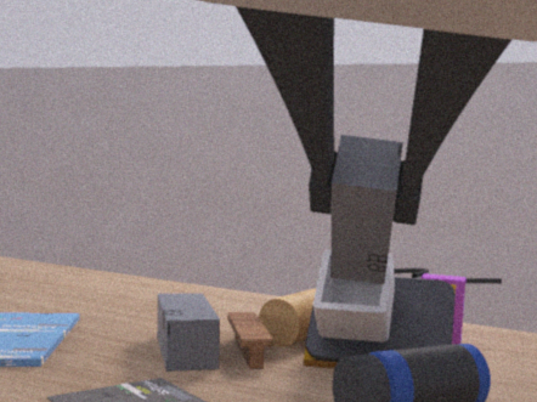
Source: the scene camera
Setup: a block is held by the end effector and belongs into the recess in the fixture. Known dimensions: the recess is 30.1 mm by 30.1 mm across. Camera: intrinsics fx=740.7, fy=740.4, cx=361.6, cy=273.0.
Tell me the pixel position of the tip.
(361, 258)
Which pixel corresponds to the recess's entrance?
(353, 280)
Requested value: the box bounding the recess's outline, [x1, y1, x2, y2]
[320, 255, 385, 306]
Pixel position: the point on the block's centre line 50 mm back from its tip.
(365, 197)
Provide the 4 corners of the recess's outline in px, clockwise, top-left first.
(329, 255), (385, 259), (379, 306), (320, 302)
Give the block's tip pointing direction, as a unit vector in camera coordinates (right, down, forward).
[-0.04, 0.52, 0.85]
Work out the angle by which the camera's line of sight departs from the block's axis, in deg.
32.6°
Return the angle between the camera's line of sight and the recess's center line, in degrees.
35.7°
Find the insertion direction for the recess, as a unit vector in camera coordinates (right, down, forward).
[0.06, 0.59, 0.81]
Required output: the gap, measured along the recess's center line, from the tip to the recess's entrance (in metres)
0.0194 m
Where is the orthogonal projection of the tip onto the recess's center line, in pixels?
(351, 257)
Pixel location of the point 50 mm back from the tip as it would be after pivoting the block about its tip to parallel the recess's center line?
(354, 190)
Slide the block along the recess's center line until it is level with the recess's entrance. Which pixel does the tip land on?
(363, 281)
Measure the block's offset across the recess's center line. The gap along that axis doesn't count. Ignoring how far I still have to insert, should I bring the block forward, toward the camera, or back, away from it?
I should bring it back.
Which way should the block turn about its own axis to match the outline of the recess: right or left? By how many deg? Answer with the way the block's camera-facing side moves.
0.0°
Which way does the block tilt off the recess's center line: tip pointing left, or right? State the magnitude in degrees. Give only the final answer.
left, 5.3°
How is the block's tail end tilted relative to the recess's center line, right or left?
right
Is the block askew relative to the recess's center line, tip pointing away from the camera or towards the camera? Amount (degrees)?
away, 5.2°
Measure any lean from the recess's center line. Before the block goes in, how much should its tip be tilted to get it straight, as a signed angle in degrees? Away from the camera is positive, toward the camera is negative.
-5.2°
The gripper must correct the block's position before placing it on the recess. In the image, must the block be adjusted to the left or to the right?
To the left
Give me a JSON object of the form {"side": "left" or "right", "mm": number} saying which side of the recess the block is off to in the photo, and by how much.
{"side": "right", "mm": 4.8}
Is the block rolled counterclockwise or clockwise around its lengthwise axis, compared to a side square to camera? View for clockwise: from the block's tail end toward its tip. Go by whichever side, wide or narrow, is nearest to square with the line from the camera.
clockwise
